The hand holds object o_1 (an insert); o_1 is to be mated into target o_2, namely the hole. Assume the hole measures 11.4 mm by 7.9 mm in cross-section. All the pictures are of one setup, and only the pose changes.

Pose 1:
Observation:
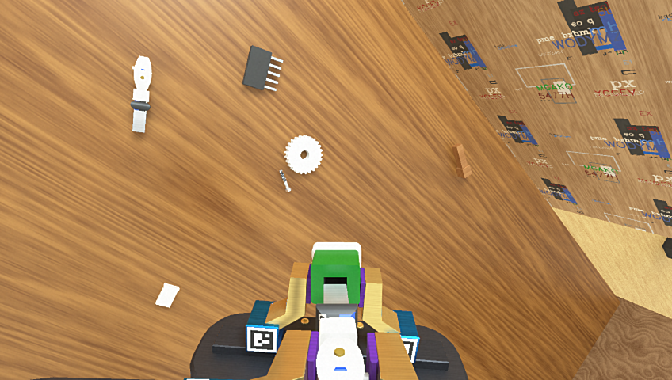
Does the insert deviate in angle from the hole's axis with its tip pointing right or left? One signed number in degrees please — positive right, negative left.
-3
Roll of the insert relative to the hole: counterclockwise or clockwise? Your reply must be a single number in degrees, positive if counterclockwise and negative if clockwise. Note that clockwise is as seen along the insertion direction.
-1
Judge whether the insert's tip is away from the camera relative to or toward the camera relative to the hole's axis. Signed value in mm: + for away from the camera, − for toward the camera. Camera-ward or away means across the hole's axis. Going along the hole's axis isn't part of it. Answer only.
-0.2
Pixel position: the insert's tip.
(335, 290)

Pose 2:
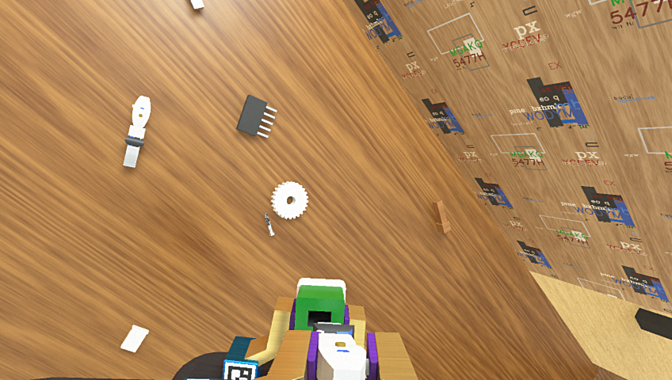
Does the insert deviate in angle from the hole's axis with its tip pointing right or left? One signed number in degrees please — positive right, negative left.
-4
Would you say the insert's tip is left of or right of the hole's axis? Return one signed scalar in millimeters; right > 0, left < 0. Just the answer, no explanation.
4.5
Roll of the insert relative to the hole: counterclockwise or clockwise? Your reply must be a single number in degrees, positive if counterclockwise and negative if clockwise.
-1
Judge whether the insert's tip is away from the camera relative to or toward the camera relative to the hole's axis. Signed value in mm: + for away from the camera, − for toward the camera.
1.8
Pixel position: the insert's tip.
(328, 330)

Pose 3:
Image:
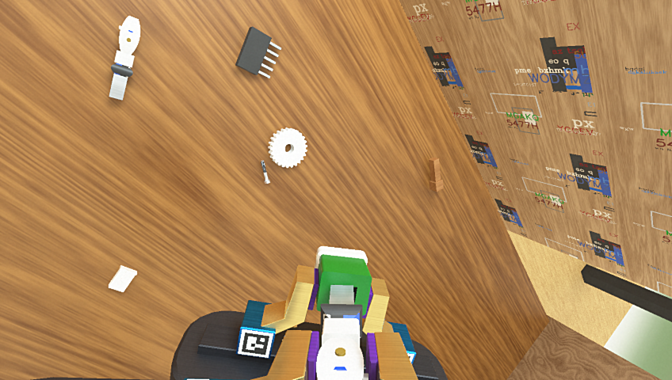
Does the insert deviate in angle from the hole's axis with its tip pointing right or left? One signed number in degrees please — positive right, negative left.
6
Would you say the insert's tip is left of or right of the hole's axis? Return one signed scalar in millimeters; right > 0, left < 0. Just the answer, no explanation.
-0.9
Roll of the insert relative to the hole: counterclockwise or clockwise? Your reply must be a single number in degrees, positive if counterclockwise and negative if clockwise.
8
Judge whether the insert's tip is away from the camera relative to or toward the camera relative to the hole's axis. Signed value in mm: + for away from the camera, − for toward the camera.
-1.6
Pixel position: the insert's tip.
(341, 291)

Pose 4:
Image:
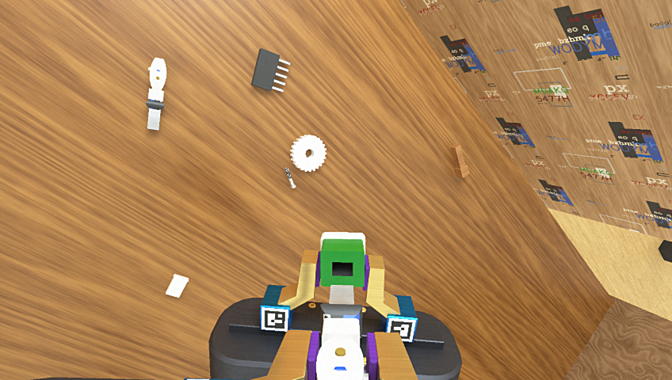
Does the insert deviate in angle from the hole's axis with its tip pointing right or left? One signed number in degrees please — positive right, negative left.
0
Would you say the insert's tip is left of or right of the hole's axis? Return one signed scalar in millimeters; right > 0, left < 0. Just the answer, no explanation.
0.0
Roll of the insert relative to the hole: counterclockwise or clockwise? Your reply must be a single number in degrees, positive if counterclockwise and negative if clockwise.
0
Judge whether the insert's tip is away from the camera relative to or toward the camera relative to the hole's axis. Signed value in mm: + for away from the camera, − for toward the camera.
0.0
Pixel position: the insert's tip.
(341, 291)

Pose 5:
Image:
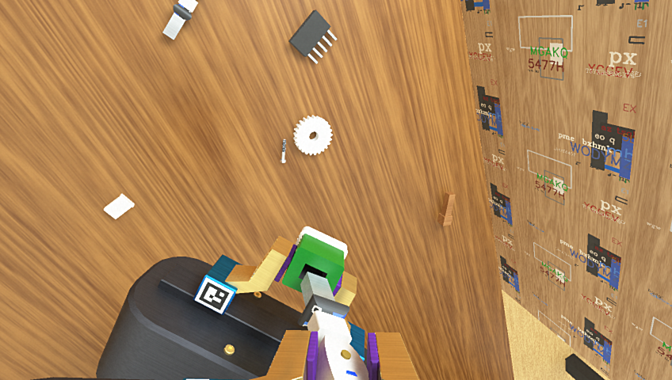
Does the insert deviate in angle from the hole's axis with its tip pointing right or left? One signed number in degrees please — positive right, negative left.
-15
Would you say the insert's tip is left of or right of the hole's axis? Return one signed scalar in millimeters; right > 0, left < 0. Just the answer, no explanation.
0.8
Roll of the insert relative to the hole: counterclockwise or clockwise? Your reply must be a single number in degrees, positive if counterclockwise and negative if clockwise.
-2
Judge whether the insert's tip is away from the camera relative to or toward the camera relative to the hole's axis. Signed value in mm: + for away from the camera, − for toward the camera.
1.4
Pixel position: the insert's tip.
(313, 281)

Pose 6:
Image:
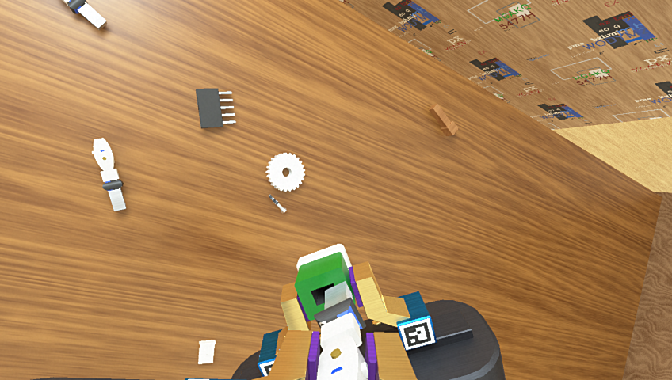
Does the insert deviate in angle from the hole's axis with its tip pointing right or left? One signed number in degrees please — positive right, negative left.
-1
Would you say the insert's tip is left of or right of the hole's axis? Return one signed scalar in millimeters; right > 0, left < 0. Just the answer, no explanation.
6.2
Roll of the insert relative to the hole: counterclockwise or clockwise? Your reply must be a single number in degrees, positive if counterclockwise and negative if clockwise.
6
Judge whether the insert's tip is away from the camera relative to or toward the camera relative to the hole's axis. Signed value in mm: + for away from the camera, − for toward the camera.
-1.9
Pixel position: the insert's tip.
(338, 291)

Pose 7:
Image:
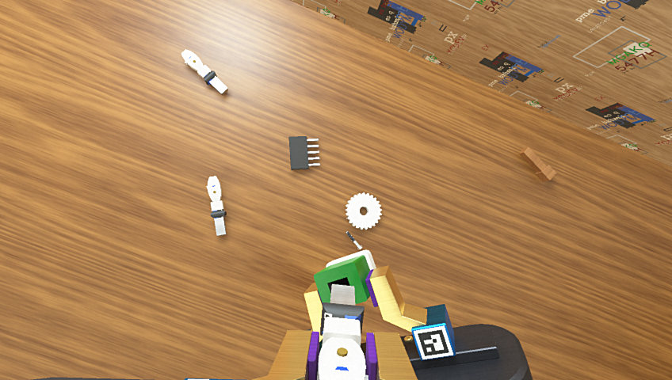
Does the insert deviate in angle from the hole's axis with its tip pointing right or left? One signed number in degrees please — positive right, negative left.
-17
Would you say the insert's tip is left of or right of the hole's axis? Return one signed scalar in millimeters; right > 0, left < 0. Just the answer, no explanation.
5.8
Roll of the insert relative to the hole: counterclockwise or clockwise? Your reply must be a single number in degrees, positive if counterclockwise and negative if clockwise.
-28
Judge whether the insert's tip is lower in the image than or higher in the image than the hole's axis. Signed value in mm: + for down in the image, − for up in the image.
-2.1
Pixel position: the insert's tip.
(342, 291)
